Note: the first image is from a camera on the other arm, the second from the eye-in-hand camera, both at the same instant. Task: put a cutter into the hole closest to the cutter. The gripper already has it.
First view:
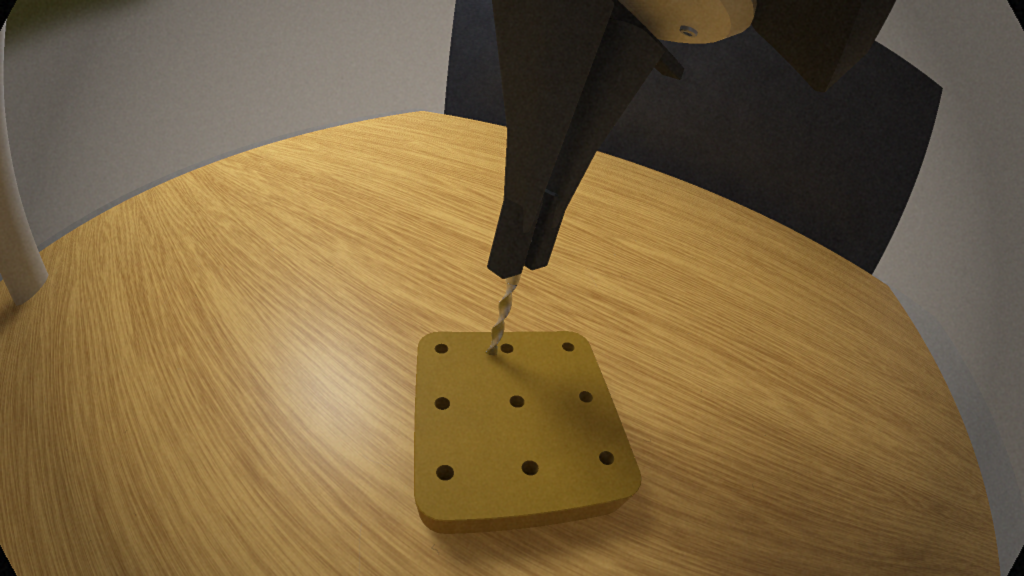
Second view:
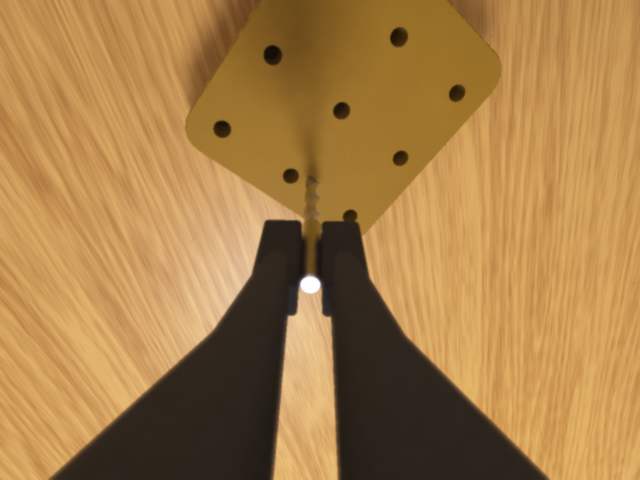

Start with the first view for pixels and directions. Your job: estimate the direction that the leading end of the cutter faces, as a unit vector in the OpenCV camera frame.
[-0.24, 0.83, 0.49]
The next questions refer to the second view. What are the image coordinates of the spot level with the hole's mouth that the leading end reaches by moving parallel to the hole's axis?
x=312, y=180
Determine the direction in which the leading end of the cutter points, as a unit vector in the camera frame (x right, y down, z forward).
[0.01, -0.46, 0.89]
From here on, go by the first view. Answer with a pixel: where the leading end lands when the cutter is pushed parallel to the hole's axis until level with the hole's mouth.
x=491, y=354
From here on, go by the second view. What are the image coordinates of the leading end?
x=312, y=180
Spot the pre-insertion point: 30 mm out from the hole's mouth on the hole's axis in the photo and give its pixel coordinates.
x=302, y=221
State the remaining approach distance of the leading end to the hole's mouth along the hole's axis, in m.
0.0004 m
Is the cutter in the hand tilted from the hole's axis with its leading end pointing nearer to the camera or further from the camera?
Further
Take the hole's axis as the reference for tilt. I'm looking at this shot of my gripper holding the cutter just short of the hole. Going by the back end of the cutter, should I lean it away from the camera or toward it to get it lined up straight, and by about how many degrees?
Away from the camera, 3°
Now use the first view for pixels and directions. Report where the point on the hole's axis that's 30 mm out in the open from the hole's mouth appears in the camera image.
x=518, y=282
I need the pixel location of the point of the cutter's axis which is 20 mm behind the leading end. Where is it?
x=504, y=308
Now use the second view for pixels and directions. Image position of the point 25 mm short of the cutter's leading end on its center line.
x=311, y=216
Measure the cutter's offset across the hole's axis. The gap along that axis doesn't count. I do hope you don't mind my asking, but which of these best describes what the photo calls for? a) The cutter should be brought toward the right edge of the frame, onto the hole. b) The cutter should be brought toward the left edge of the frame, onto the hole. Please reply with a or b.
b
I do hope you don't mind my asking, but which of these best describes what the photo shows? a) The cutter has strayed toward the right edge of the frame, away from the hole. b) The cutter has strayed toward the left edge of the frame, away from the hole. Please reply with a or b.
a
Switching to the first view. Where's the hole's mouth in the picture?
x=506, y=348
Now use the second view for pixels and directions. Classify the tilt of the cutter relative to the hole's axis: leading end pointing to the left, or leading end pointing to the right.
Right
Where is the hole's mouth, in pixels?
x=290, y=176
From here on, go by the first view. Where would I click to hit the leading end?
x=491, y=353
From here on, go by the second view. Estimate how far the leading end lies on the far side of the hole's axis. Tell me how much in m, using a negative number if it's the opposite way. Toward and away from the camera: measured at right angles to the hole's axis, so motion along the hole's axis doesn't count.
0.0034
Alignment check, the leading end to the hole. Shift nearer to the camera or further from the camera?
Nearer
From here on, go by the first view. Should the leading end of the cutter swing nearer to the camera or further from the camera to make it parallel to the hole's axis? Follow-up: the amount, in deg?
6° further
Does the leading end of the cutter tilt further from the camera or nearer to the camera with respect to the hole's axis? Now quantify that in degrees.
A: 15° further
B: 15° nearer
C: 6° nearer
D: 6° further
C
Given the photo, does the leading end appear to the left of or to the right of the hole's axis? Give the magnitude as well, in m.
0.0054 m left
